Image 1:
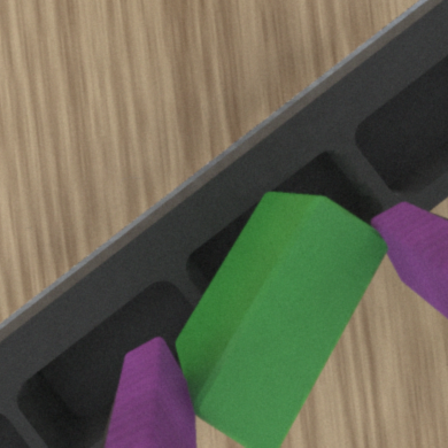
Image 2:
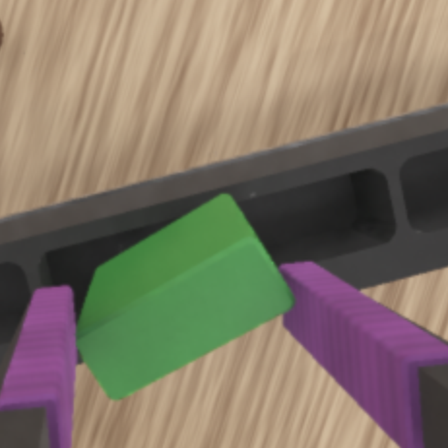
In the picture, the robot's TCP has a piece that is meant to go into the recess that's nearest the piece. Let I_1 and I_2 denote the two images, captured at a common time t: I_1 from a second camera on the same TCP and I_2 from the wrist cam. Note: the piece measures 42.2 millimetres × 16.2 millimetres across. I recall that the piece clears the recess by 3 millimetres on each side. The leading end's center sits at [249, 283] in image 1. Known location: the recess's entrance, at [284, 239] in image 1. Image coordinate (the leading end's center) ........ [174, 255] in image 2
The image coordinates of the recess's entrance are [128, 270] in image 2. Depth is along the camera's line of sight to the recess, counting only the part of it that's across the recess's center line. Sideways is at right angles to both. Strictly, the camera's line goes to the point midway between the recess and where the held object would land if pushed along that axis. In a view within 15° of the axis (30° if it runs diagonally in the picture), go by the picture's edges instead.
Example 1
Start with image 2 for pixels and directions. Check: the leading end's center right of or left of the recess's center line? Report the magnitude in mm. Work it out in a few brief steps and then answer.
Leading end at [174, 255], recess at [128, 270]
Gap along the axis ≈ 3.7 mm
Pushed straight in, it lands at [171, 251]
Its miss has a component of 47.2 px right
Scale that way ≈ 3.63 px/mm
Offset = 47.2 / 3.63 = 13.0 mm
Answer: Right, 13.0 mm

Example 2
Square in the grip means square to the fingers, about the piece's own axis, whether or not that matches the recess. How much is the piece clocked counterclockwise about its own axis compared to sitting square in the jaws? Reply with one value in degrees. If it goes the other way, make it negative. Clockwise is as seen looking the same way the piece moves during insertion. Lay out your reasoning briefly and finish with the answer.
Across its leading end, its midline runs from [111, 292] to [240, 217]
Square in the fingers, that would run from [99, 258] to [252, 252]
So it's rolled about 28° counterclockwise
Answer: +28

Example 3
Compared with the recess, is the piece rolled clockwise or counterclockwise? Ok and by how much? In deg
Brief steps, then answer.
Across its leading end, its midline runs from [111, 292] to [240, 217]
Matched to the recess, that would run from [101, 270] to [250, 240]
So it's rolled about 19° counterclockwise
Answer: Counterclockwise, 19°

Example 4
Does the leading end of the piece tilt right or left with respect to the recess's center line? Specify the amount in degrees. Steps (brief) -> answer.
Leading end at [174, 255]
30 mm back along its center line: [178, 310]
If it were straight, that would be at [202, 303]
The difference has a component of 24.3 px left
At about 4.9 px/mm, that's 24.3 / 4.9 = 5.0 mm
Its back end leans asin(5.0 / 30) = 10° that way, so its leading end points right
Answer: Right, 10°
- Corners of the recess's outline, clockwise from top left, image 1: [177, 263], [335, 141], [391, 214], [233, 336]
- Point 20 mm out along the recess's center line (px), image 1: [300, 260]
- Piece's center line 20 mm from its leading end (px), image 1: [272, 302]
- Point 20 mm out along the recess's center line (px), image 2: [136, 301]
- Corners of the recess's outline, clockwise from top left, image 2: [33, 254], [204, 210], [222, 286], [54, 330]
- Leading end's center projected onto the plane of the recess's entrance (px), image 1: [248, 278]

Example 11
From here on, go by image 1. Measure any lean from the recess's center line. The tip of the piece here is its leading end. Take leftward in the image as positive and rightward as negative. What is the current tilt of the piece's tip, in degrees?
9°
